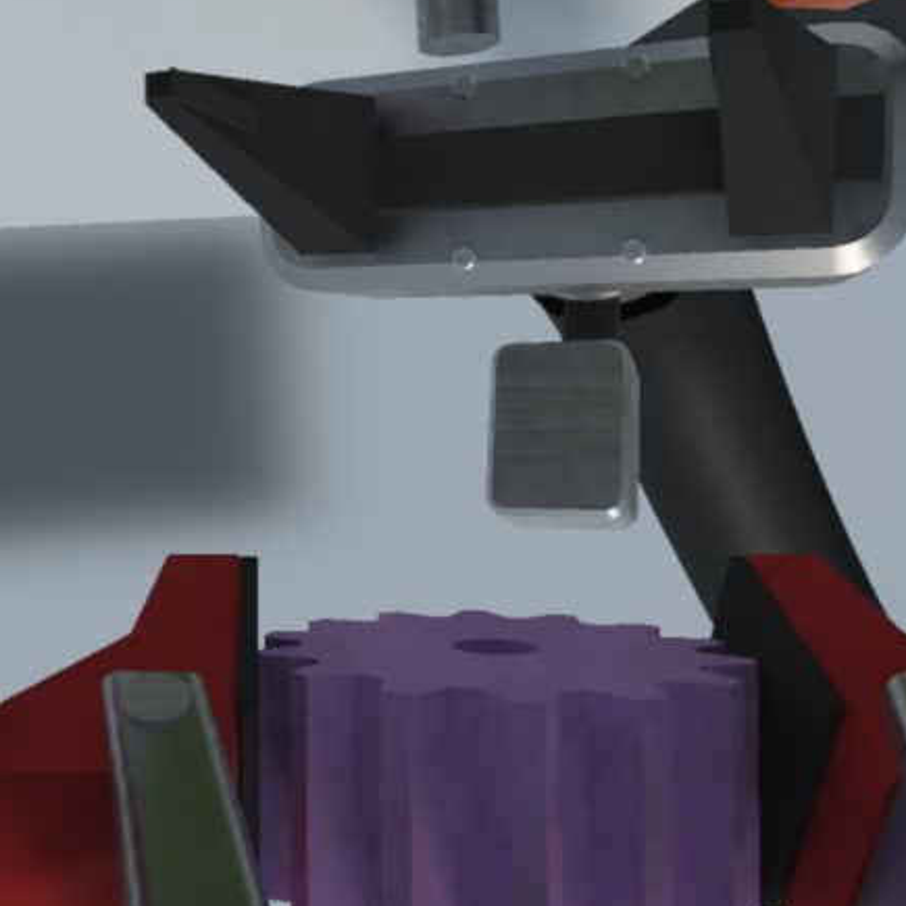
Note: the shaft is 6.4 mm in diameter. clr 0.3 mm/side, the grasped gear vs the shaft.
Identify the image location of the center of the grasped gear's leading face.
(495, 646)
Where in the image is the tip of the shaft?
(459, 45)
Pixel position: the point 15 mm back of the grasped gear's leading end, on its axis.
(496, 832)
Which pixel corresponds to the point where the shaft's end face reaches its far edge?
(459, 55)
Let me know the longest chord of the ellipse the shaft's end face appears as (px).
83 px
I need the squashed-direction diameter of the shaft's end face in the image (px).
22 px
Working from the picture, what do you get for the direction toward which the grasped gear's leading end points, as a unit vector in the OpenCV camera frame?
[0.00, -1.00, 0.02]
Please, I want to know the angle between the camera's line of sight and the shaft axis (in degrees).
75°
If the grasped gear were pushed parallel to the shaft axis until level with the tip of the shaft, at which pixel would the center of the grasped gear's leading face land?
(461, 43)
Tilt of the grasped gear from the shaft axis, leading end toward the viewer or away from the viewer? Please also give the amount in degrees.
Away, 5°
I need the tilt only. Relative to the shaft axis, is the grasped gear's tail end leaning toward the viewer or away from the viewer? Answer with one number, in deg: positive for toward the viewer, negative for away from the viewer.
5
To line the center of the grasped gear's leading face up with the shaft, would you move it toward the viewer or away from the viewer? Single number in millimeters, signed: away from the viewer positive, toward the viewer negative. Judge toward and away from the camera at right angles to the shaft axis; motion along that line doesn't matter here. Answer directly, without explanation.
0
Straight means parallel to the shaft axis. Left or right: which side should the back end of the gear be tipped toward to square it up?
Right
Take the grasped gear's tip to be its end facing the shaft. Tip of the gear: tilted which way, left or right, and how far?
3° to the right
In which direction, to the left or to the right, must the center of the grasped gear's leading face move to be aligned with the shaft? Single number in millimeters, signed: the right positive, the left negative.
0
